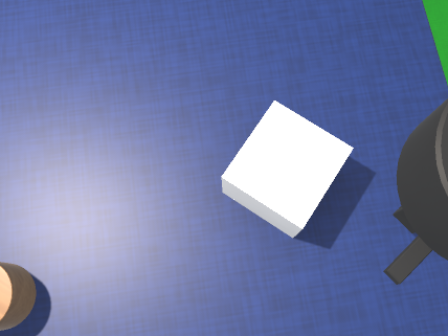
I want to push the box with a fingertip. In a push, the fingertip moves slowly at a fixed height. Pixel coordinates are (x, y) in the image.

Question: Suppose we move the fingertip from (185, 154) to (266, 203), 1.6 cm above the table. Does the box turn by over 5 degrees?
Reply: Yes.
